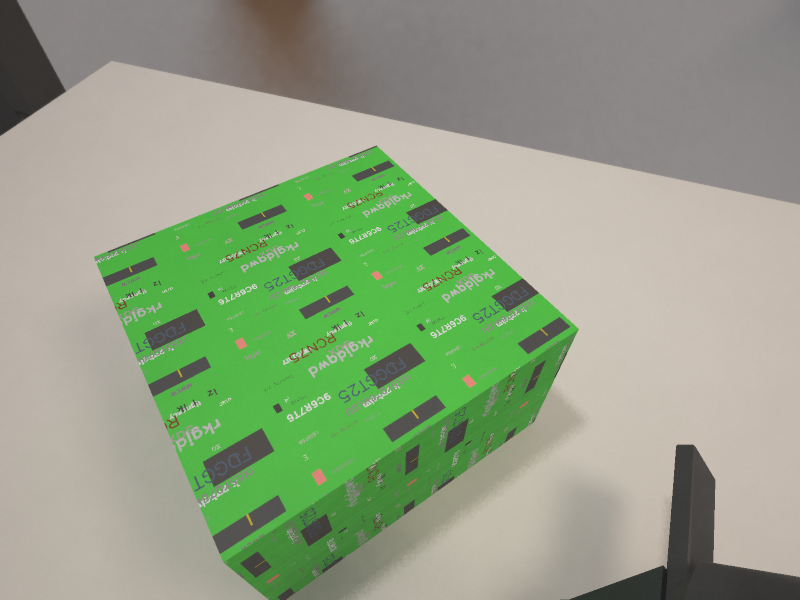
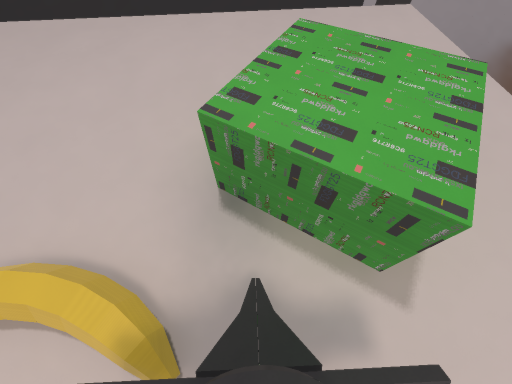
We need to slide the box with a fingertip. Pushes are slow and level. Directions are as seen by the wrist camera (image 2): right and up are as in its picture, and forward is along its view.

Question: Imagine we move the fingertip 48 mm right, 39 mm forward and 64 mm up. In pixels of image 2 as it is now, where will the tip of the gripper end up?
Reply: [317, 180]

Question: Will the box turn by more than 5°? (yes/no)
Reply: no

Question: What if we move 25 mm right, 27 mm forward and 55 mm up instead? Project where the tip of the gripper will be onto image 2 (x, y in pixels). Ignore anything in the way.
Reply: [290, 192]

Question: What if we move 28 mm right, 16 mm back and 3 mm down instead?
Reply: [307, 299]

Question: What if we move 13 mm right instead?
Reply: [277, 282]
